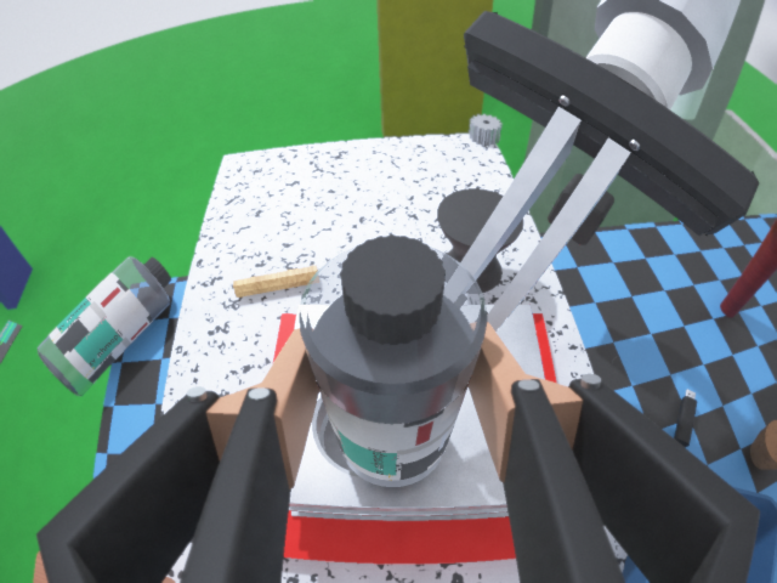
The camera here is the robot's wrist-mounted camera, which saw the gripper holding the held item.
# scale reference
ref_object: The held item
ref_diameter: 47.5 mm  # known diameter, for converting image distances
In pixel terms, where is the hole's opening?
(370, 421)
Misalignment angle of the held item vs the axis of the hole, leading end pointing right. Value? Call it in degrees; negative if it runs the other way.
-1
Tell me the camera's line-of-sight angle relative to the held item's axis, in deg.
19
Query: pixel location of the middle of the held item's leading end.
(392, 436)
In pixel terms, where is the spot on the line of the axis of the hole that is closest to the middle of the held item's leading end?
(369, 416)
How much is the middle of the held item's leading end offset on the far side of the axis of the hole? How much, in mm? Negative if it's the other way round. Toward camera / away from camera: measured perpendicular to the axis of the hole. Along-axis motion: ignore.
-11.2
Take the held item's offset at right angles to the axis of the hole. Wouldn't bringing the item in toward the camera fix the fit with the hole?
No
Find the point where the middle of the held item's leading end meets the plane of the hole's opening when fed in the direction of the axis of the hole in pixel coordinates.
(393, 441)
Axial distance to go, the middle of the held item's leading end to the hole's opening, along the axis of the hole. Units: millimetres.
6.7 mm
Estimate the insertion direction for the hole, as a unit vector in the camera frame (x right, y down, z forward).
[0.02, 0.63, 0.78]
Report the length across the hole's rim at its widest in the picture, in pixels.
109
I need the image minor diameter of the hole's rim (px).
100
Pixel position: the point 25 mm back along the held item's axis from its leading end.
(392, 416)
